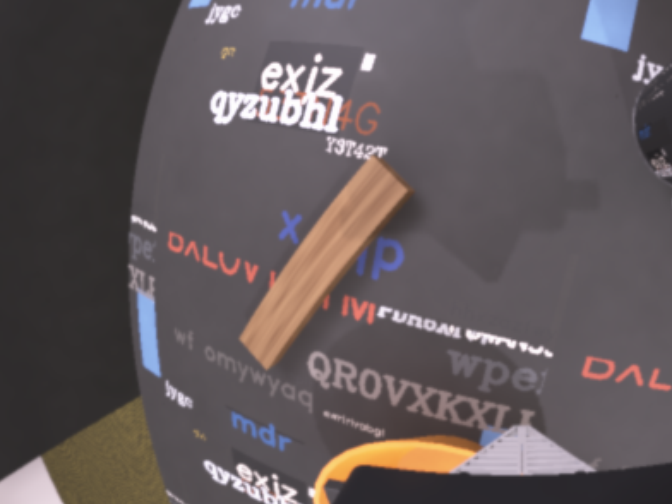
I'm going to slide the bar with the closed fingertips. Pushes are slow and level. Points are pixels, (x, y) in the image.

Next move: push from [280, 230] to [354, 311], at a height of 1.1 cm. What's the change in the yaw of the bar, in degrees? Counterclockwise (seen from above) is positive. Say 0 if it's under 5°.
-37
